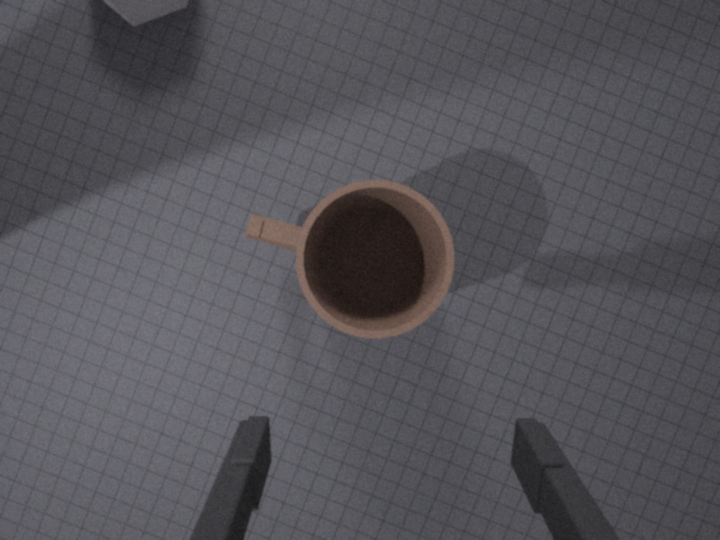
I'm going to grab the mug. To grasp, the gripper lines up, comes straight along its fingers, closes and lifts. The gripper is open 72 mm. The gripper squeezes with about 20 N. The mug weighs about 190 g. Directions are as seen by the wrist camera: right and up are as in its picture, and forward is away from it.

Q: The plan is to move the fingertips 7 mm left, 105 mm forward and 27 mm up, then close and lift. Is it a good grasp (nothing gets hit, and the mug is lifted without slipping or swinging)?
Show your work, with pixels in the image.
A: Open fingertips: (296, 313) and (430, 314)
Their height above the table: 48 mm
Way in: clear.
The fingers overlap it by 35 mm from their tips.
They meet a corner or a slope.
That's too steep for friction to hold.
Answer: No.

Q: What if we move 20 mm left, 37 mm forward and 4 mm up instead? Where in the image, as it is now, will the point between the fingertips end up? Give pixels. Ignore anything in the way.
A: (333, 392)

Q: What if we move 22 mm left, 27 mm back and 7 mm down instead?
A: (307, 512)

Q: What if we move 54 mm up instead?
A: (391, 257)

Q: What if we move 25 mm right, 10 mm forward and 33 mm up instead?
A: (468, 323)

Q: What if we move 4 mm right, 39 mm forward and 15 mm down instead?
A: (394, 438)

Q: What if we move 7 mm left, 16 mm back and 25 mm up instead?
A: (368, 366)

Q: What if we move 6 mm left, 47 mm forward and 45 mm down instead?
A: (367, 505)

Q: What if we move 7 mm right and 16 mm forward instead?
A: (409, 421)
